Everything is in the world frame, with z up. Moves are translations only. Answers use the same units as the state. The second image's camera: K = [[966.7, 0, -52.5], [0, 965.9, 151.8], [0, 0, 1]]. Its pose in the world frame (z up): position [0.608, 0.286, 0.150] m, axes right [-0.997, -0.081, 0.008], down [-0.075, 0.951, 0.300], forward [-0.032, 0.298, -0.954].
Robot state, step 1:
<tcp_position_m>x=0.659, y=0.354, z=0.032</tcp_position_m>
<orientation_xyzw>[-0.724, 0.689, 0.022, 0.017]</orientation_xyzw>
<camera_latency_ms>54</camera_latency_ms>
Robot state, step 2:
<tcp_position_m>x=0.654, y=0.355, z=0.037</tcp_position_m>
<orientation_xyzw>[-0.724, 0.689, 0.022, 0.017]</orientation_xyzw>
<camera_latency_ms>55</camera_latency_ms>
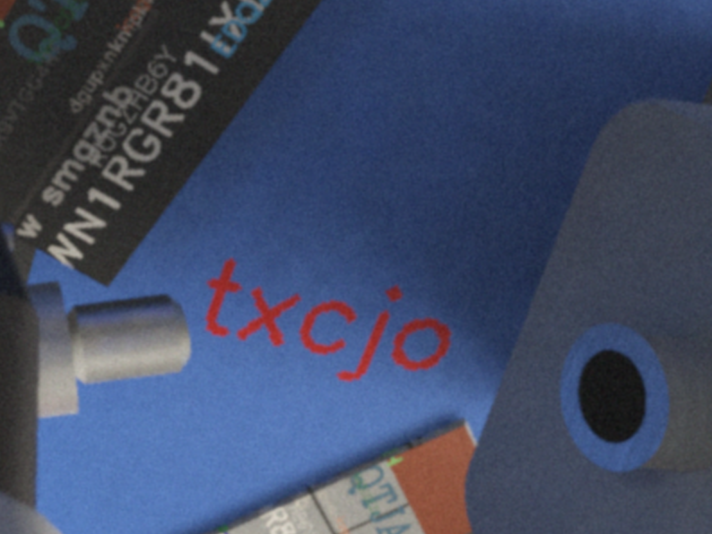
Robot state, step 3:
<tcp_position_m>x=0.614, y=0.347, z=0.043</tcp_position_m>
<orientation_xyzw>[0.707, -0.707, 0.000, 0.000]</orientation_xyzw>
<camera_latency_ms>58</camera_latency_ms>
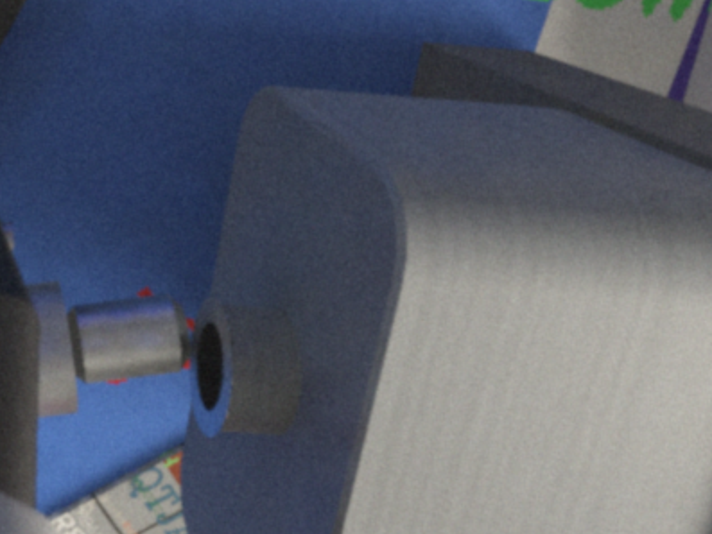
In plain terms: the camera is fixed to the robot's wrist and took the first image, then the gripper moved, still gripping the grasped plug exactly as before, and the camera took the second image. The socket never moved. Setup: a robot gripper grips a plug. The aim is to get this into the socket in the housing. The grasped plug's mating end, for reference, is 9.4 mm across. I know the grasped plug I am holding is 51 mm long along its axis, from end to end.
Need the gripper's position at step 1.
x=0.659, y=0.354, z=0.032
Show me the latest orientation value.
[0.707, -0.707, 0.000, 0.000]
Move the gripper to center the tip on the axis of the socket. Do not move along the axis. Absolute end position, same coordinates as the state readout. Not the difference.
x=0.614, y=0.347, z=0.051
